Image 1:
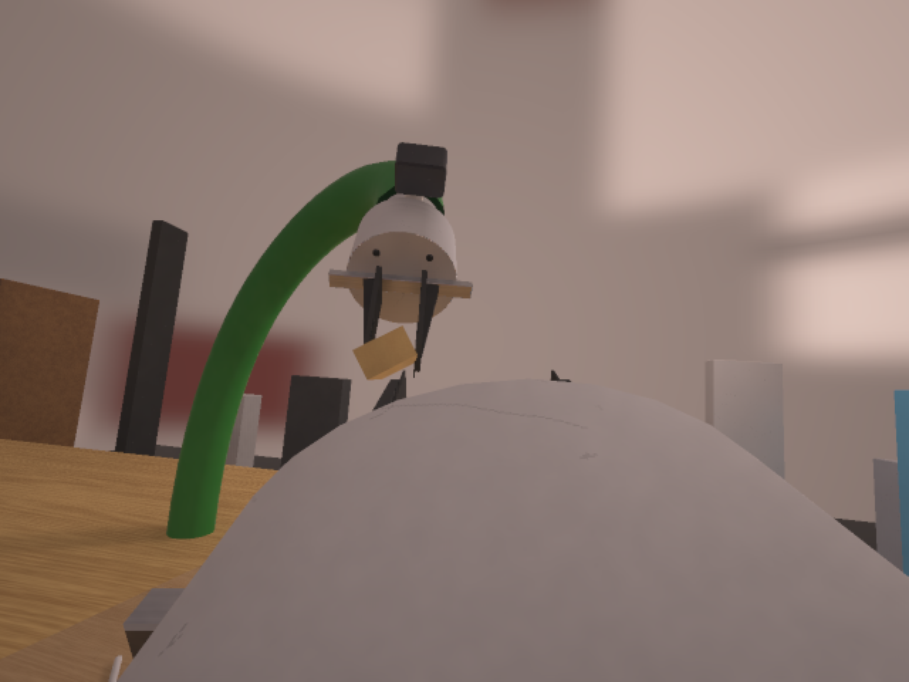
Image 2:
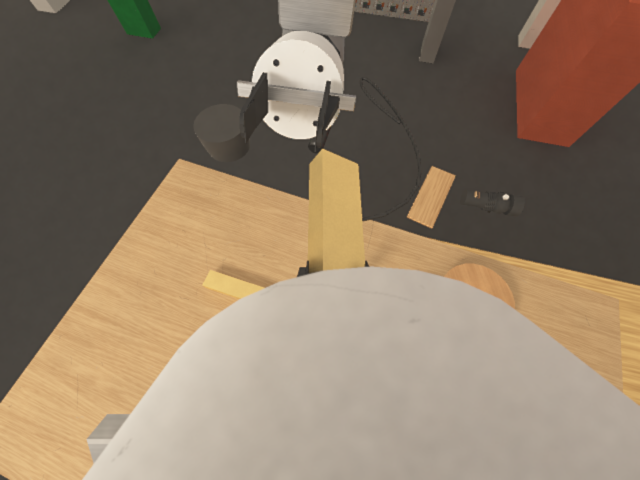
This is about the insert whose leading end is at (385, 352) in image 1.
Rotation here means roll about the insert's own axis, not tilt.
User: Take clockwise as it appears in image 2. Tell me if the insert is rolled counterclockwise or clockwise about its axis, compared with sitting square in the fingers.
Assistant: clockwise
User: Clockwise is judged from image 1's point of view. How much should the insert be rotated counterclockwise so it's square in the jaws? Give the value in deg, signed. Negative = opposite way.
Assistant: -31.0
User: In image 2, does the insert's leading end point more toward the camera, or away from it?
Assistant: away
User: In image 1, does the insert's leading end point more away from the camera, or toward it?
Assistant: toward
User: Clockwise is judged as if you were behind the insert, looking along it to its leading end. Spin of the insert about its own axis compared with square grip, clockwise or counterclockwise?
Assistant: clockwise
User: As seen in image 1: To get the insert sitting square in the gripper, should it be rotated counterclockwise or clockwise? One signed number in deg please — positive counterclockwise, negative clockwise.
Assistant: -31.0
